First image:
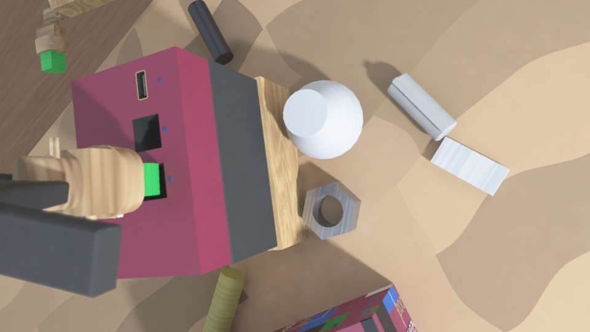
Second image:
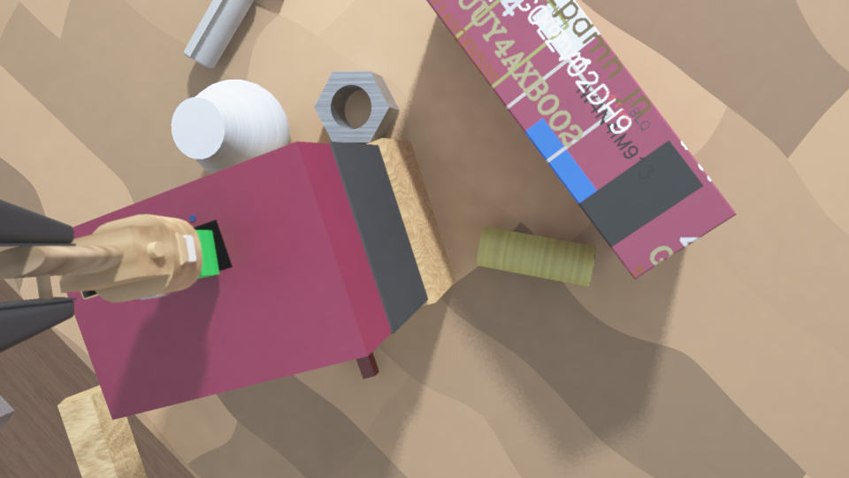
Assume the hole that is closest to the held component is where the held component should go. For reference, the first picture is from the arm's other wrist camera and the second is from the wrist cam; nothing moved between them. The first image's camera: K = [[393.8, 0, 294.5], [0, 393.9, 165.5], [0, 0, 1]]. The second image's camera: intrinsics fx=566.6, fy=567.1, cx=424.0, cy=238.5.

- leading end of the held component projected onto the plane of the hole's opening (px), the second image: (201, 255)
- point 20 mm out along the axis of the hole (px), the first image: (115, 183)

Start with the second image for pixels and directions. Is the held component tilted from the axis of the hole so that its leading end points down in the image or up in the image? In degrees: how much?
down, 8.1°
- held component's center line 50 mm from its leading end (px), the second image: (54, 261)
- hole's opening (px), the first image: (151, 182)
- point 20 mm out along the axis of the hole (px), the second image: (159, 261)
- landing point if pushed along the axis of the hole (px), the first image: (149, 179)

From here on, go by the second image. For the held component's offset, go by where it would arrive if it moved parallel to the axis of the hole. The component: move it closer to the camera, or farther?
Closer

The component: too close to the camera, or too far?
Too far

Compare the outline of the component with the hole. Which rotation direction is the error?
Clockwise

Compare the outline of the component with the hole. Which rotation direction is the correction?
Counterclockwise
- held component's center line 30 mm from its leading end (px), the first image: (95, 181)

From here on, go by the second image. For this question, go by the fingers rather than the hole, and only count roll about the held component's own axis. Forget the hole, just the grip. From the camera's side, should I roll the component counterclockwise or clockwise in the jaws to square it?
clockwise

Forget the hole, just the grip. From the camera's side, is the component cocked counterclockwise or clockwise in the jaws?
counterclockwise
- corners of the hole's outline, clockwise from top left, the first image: (137, 167), (163, 162), (167, 197), (140, 201)
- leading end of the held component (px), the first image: (146, 179)
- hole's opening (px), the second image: (204, 250)
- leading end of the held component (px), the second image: (198, 256)
